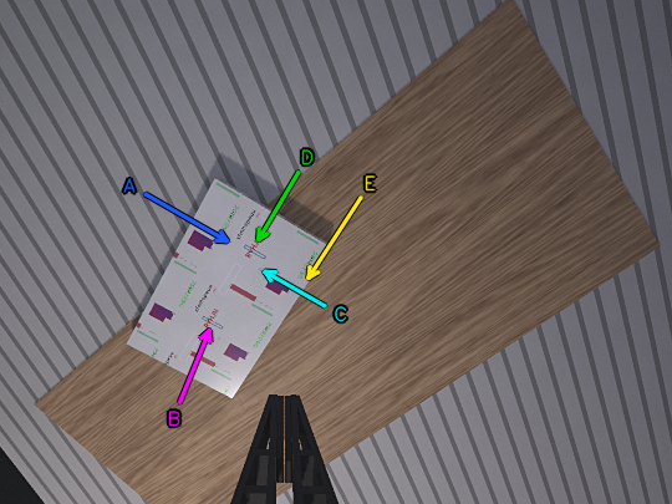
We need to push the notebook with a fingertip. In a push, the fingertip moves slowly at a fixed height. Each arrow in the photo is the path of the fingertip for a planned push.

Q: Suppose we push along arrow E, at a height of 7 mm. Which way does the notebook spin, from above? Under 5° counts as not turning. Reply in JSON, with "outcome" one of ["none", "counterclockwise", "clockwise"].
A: {"outcome": "clockwise"}

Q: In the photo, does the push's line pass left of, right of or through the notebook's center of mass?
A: Right of it

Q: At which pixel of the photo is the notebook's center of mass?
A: (225, 294)

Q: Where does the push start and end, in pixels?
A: From (361, 197) to (308, 277)
